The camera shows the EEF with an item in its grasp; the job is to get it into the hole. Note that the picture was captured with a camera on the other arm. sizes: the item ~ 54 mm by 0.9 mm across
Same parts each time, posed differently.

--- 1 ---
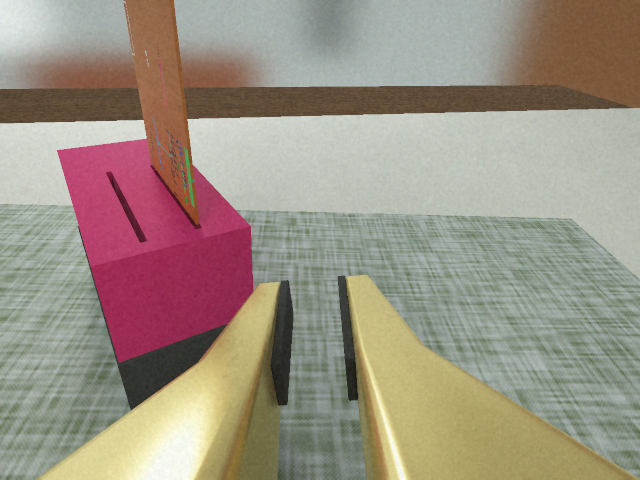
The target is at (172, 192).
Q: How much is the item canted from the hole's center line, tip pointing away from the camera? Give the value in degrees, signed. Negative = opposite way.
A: 0
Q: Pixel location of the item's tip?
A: (172, 189)
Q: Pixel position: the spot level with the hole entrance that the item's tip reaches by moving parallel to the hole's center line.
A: (172, 192)

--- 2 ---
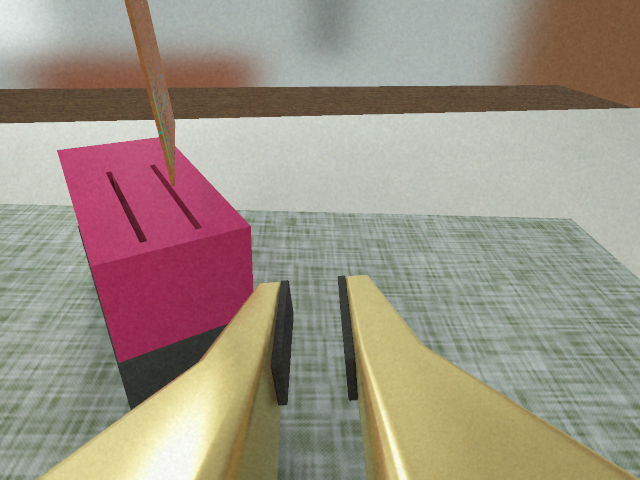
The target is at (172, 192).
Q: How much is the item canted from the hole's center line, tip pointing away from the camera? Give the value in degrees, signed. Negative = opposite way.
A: 0
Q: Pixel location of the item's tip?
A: (173, 149)
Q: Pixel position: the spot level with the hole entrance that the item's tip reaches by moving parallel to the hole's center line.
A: (180, 200)

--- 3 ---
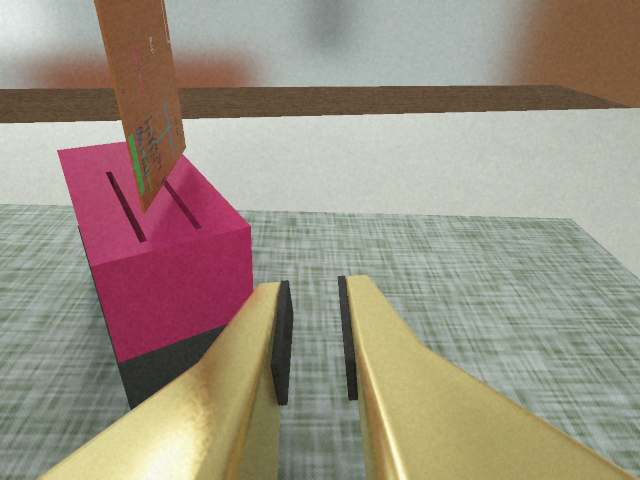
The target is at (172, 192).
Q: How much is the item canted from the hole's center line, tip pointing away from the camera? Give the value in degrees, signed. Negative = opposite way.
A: 0
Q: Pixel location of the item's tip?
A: (167, 175)
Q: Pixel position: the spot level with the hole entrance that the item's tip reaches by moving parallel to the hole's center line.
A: (169, 186)
